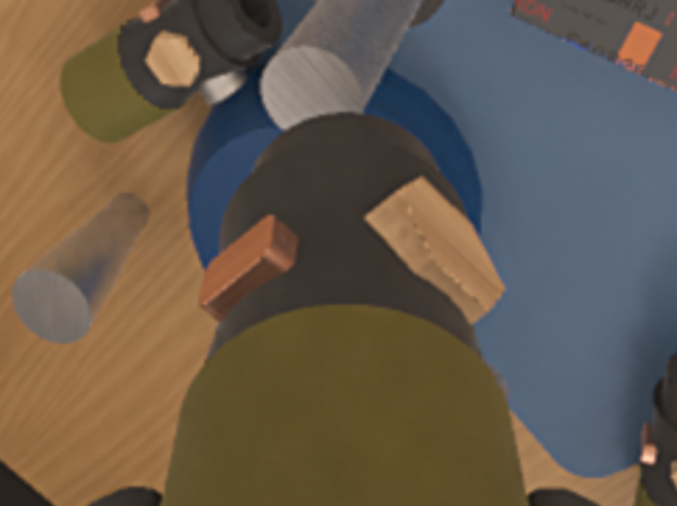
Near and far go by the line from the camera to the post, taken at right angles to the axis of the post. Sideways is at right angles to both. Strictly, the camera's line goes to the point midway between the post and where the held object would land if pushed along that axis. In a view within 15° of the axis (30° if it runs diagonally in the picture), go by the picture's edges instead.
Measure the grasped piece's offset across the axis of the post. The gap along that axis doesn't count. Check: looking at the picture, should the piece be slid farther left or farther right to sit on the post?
Farther left

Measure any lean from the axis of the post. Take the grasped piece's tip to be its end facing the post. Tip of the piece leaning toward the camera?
No

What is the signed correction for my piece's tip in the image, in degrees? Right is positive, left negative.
13.8°

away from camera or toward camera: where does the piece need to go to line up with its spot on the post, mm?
toward camera, 2.6 mm

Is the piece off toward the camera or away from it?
away
